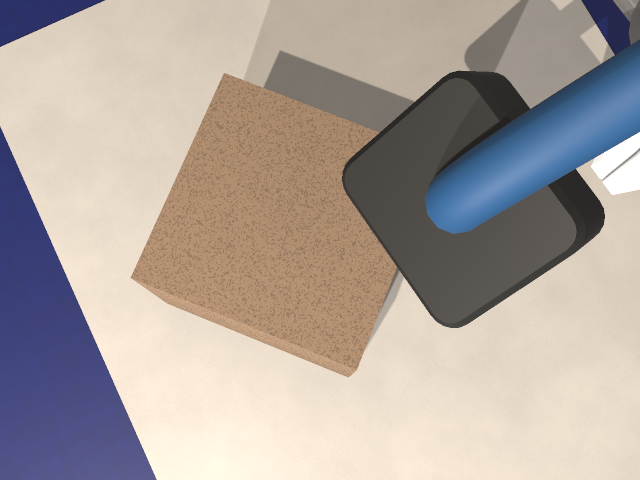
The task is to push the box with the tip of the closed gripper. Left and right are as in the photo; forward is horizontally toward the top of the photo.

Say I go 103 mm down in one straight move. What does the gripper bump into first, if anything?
Nothing
